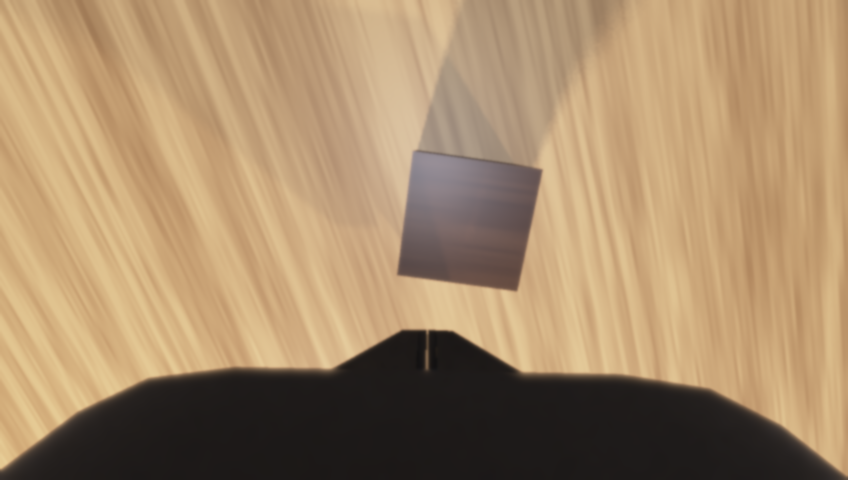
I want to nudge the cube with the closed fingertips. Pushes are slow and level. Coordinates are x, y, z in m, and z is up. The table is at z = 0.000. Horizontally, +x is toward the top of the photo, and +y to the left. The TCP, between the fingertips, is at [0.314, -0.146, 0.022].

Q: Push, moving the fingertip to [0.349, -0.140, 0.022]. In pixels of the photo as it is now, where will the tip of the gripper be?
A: [405, 207]

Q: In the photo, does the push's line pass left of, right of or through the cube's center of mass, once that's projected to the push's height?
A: Left of it

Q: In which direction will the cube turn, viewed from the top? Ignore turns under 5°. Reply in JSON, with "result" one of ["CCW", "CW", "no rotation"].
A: {"result": "CW"}
